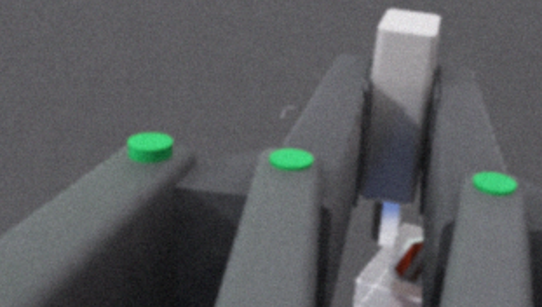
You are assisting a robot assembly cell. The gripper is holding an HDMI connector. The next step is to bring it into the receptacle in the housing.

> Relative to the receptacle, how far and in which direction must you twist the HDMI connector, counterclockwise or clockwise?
Twist it 14.4° clockwise.
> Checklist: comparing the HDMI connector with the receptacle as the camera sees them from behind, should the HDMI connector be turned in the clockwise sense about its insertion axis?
Yes
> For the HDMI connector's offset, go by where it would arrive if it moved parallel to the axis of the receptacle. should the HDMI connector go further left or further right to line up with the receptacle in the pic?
further right
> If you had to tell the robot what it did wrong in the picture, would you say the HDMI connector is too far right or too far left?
I'd say it's too far left.
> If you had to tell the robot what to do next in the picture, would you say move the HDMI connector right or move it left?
I'd say move it right.
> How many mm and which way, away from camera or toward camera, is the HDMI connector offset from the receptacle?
9 mm away from the camera.
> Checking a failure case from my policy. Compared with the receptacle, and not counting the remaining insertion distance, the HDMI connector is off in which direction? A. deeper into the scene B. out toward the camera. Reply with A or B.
A
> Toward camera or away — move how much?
9 mm toward the camera.
